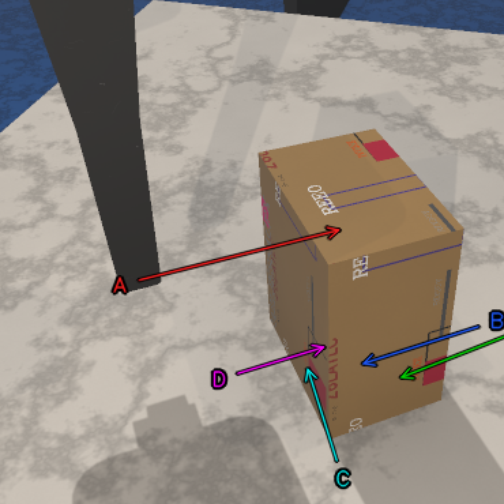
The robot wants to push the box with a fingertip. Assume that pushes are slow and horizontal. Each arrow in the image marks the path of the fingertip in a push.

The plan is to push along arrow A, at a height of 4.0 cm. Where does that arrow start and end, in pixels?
From [138, 280] to [338, 230]

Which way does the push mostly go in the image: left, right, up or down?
right

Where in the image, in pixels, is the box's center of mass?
[352, 280]

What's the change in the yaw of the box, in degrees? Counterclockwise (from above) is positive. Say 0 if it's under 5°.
-41
